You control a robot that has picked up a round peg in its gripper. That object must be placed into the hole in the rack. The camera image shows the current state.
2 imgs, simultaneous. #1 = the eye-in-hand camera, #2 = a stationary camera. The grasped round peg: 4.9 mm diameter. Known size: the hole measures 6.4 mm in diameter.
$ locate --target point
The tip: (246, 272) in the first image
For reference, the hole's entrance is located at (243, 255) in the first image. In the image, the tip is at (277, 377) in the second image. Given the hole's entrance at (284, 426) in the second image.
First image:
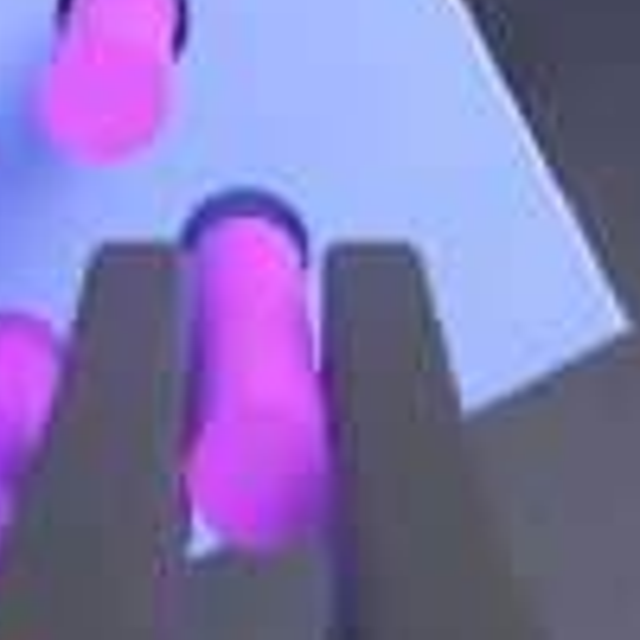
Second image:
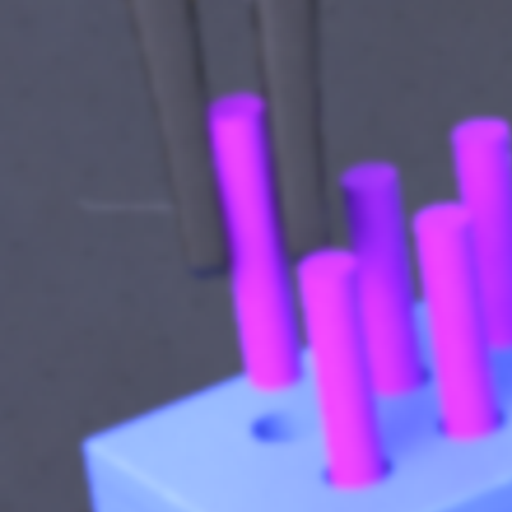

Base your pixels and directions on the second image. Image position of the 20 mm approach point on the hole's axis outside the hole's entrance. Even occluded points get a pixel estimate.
(255, 231)

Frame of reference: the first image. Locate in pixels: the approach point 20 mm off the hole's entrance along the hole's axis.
(251, 381)

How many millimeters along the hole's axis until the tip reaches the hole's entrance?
5.3 mm

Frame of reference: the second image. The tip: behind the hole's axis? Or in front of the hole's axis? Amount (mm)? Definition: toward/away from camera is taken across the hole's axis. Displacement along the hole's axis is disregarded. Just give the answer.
0.5 mm in front

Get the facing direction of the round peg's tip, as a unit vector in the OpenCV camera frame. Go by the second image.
[0.10, 0.91, 0.41]

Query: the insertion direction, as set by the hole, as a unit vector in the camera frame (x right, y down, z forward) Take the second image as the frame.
[0.10, 0.91, 0.41]

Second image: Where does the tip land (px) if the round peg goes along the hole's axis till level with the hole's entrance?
(285, 428)

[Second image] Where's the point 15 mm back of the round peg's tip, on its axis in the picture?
(254, 230)

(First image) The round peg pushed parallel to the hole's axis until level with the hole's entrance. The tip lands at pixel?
(244, 244)

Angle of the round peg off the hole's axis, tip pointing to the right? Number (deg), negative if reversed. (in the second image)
+0.2
